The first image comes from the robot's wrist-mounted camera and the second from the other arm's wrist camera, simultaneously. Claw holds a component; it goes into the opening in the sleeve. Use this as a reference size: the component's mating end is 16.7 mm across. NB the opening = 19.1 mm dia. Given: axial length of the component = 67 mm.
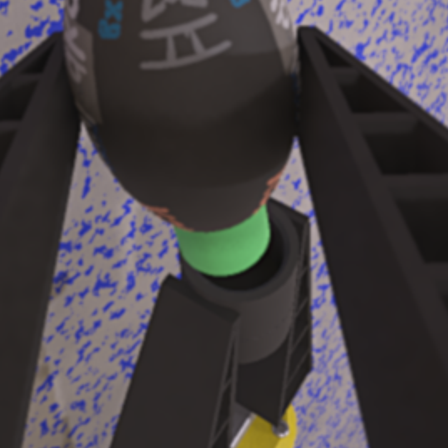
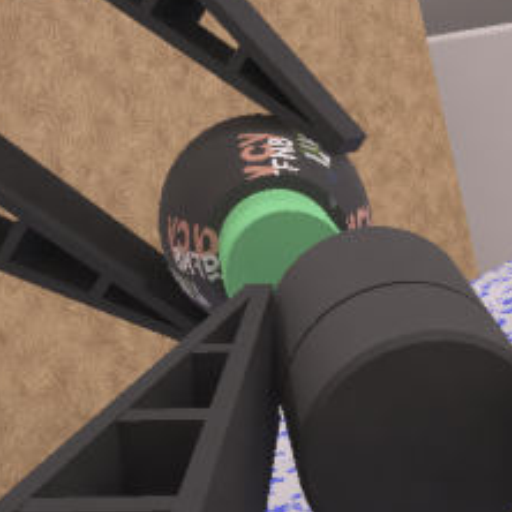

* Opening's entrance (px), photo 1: [238, 245]
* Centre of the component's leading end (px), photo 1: [224, 237]
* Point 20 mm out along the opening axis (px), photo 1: [238, 191]
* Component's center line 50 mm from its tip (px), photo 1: [177, 34]
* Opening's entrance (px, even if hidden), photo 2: [370, 326]
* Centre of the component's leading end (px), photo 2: [288, 271]
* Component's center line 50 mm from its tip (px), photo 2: [260, 212]
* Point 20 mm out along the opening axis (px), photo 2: [344, 267]
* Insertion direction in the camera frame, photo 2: [0.21, 0.39, -0.90]
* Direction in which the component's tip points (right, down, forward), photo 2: [0.19, 0.25, -0.95]
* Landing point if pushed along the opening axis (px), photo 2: [304, 320]
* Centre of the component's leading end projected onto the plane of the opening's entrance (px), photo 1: [224, 278]
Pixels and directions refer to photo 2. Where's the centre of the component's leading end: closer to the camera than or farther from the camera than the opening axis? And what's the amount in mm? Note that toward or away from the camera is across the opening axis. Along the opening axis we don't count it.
Closer, 3.8 mm
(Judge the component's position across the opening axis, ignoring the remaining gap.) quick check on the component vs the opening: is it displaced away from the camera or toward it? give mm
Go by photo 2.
toward the camera, 3.8 mm
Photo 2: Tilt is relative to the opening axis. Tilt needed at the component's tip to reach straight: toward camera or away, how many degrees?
Away, 8°
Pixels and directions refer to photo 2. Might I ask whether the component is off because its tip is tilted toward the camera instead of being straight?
Yes
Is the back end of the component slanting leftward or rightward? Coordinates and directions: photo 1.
It slants leftward.
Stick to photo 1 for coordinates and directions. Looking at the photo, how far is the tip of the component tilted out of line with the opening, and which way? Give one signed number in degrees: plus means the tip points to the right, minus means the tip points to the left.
7°
